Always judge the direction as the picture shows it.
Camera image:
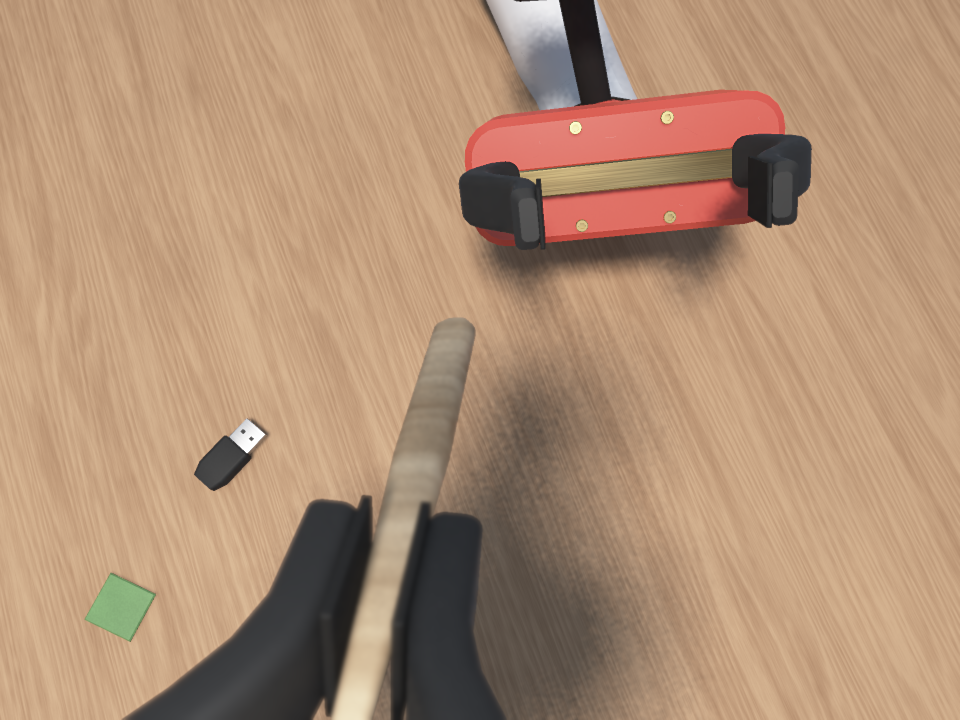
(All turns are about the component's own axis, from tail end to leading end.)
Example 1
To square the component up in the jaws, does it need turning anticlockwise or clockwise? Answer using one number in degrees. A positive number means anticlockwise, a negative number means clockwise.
-9
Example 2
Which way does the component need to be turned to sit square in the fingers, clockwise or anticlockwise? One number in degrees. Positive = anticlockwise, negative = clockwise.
-9
